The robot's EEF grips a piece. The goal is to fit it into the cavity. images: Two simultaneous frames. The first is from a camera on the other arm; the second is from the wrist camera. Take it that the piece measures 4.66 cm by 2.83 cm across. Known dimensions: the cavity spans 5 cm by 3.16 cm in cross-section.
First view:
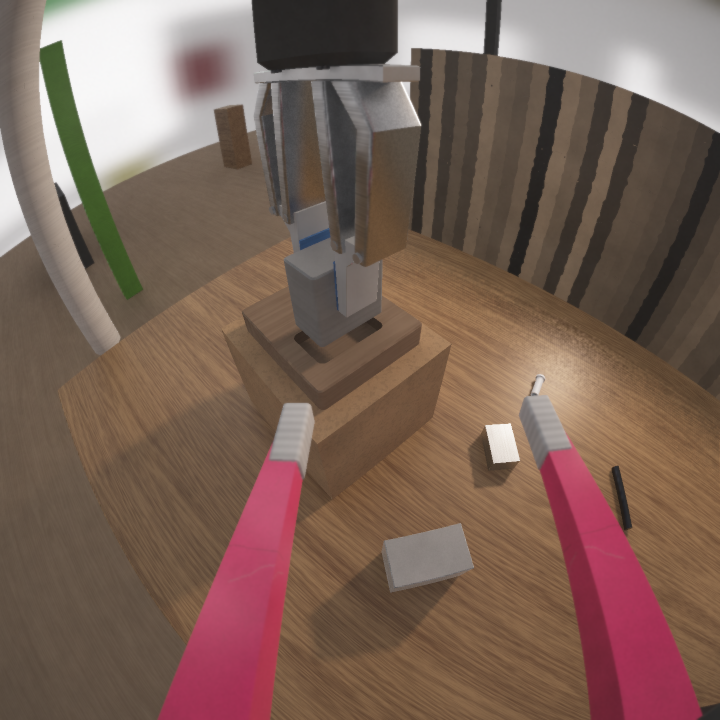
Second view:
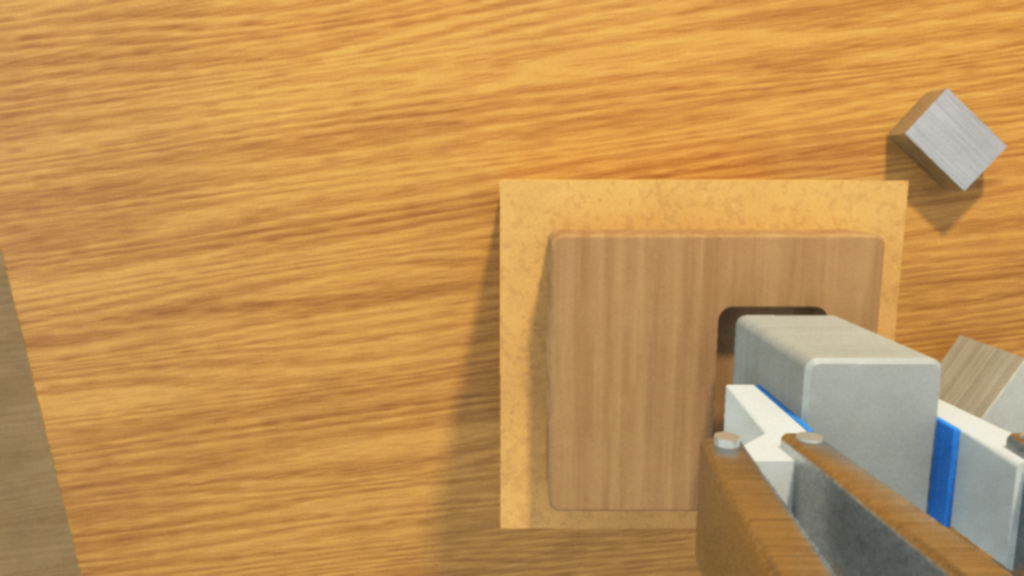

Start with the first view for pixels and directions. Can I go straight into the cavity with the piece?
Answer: Yes. It's lined up and straight, so push it straight in.

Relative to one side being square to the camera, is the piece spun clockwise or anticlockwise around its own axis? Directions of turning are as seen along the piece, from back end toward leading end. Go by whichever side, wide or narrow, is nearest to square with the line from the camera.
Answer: Anticlockwise
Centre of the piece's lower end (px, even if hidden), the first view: (339, 318)
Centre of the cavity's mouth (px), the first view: (338, 331)
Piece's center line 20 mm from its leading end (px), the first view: (336, 291)
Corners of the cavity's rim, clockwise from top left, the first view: (291, 337), (352, 302), (385, 325), (321, 366)
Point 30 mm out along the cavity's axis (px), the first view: (335, 293)
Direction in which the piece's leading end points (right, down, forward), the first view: [0.02, 0.66, 0.75]
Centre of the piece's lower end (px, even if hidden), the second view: (782, 397)
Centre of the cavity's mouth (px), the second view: (768, 390)
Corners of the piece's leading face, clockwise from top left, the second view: (738, 317), (835, 318), (824, 473), (730, 473)
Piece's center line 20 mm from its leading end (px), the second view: (812, 422)
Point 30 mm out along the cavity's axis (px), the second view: (812, 427)
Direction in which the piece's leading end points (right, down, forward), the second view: [0.01, -0.16, 0.99]
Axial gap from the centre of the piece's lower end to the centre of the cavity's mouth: 10.1 mm
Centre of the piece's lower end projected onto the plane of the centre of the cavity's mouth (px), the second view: (768, 386)
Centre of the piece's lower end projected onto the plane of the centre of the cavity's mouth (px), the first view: (340, 330)
